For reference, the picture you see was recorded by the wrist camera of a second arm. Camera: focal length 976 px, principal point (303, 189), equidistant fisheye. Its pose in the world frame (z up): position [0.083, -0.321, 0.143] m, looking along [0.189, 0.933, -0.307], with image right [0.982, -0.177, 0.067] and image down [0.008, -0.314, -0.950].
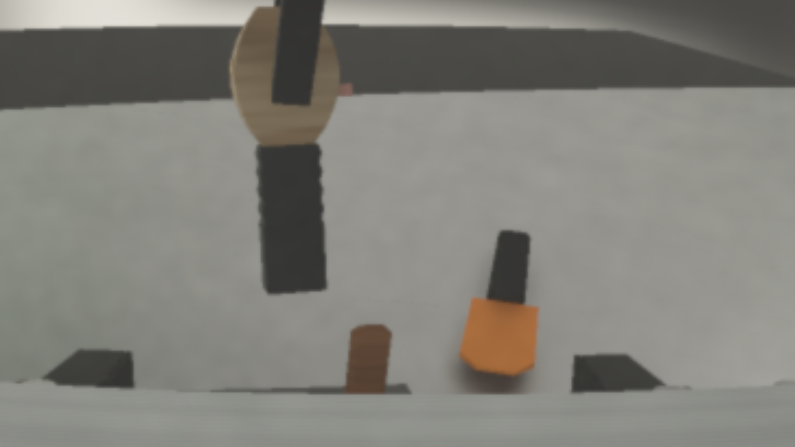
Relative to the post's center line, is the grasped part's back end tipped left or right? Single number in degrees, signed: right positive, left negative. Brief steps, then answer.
Lower end at (294, 288)
30 mm back along its center line: (288, 172)
If it were straight, that would be at (302, 177)
The difference has a component of 14.9 px left
At about 4.0 px/mm, that's 14.9 / 4.0 = 3.7 mm
Its back end leans asin(3.7 / 30) = 7° that way, so its lower end points right
Answer: -7
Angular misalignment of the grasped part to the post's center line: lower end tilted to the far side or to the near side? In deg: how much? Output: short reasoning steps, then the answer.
If it were straight, the grasped part would be seen about 66° from end-on
It's seen about 78° from end-on
Its back end leans 78 - 66 = 12° to the far side, so its lower end points to the near side
Answer: near side, 12°
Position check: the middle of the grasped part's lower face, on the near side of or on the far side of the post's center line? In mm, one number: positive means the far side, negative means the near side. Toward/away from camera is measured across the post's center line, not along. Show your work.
Lower end at (294, 288), post at (371, 327)
Gap along the axis ≈ 4.9 mm
Pushed straight on, it lands at (293, 306)
Its miss has a component of 14.3 px to the far side
Scale that way ≈ 1.67 px/mm
Offset = 14.3 / 1.67 = 8.6 mm
Answer: 8.6
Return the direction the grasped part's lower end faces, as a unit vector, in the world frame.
[0.07, -0.22, -0.97]
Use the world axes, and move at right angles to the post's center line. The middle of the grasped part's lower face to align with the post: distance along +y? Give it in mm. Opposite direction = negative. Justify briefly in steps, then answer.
Move right ≈ 20.4 mm, along [0.97, -0.24, 0.00]
Move to the far side ≈ -8.6 mm, along [0.24, 0.97, 0.00]
y: 20.4 × -0.24 + -8.6 × 0.97 = -13.2 mm
Answer: -13.2
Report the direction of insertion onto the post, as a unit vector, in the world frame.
[0.00, 0.00, -1.00]
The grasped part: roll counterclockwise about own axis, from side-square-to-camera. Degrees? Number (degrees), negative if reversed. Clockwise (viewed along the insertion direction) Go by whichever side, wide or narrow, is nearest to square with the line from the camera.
9
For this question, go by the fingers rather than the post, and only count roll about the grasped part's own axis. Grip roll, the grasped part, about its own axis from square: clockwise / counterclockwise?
counterclockwise
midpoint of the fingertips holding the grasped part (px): (289, 69)
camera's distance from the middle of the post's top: 24.5 cm
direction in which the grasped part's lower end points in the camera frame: [0.05, 0.99, 0.11]
